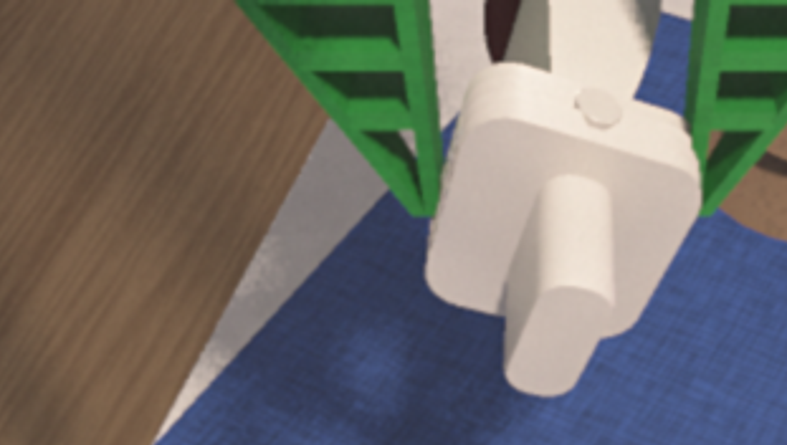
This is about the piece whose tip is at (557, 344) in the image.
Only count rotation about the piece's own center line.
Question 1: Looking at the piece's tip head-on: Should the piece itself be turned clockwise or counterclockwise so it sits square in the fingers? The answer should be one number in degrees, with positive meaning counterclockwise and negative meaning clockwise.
19
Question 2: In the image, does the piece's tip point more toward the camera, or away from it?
toward
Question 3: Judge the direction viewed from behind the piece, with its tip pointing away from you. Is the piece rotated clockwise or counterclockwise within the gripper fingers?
counterclockwise
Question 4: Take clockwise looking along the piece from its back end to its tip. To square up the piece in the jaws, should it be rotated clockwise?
yes
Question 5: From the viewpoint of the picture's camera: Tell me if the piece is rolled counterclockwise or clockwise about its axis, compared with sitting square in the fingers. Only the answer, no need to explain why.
clockwise
